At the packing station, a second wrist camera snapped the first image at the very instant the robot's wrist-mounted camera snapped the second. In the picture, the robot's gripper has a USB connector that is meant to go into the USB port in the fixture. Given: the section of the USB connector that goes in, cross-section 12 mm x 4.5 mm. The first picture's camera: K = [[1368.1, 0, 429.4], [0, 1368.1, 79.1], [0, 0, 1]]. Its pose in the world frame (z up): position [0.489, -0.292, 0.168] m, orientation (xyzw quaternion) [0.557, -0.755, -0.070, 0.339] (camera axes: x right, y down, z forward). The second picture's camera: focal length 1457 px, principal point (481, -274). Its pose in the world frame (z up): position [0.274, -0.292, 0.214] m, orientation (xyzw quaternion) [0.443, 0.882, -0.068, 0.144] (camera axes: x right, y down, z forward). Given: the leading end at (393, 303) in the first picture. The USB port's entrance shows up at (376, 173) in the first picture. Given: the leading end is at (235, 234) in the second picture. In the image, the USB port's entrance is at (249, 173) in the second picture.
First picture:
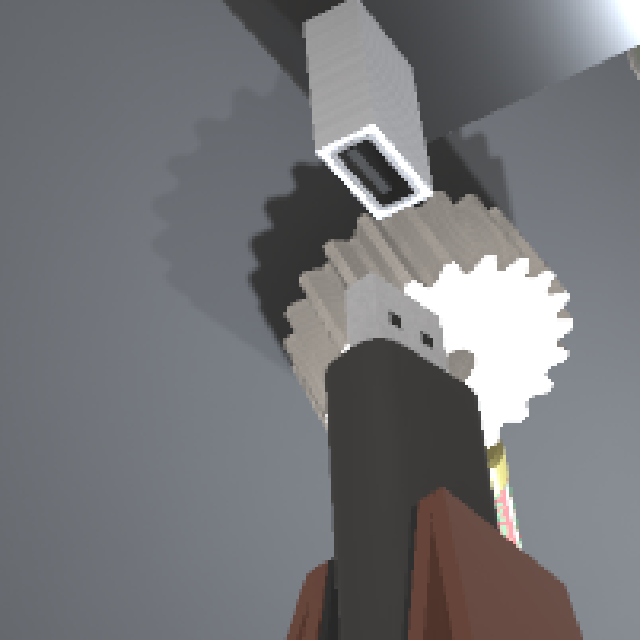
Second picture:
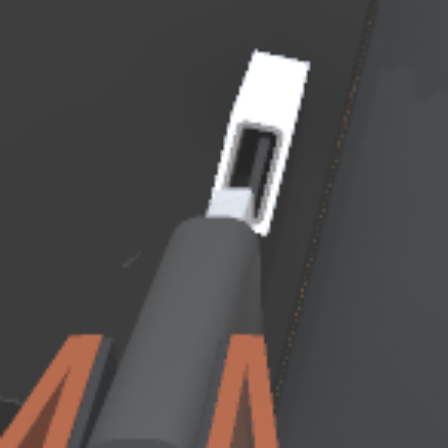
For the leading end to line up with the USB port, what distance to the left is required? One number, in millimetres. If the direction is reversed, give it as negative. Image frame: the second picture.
0.4

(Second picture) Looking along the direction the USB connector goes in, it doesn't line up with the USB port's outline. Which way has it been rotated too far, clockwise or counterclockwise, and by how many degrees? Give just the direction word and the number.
counterclockwise 14

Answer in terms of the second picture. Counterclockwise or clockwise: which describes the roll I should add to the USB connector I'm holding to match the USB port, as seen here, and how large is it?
Clockwise, 14°.

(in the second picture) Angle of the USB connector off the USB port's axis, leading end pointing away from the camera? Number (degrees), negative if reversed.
-5

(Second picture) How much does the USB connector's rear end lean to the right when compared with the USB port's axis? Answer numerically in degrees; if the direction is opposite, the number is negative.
-1

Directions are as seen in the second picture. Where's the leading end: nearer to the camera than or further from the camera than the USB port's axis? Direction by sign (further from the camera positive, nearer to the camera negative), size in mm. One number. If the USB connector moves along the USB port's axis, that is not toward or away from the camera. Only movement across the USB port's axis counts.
-0.9

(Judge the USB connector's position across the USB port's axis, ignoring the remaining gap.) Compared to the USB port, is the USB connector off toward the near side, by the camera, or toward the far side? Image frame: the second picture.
Toward the near side, 0.9 mm.

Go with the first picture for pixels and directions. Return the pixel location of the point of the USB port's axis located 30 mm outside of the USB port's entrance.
(402, 369)

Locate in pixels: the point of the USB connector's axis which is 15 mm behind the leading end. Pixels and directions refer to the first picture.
(404, 406)

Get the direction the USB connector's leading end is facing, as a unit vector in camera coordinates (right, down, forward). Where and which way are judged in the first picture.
[-0.10, -0.62, 0.78]

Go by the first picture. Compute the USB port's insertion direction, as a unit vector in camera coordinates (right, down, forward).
[-0.13, -0.68, 0.72]

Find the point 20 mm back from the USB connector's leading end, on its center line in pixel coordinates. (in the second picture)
(204, 331)

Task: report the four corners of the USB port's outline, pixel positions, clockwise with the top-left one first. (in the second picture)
(242, 125), (278, 133), (257, 220), (221, 212)

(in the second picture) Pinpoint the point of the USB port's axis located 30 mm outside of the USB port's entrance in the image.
(217, 280)

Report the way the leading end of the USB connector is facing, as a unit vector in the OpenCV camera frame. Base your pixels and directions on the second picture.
[0.00, -0.17, 0.98]

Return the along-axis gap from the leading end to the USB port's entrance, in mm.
20.0

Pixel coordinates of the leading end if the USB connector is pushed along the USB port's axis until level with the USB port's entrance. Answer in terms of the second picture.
(254, 168)

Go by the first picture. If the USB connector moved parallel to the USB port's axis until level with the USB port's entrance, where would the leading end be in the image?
(376, 178)
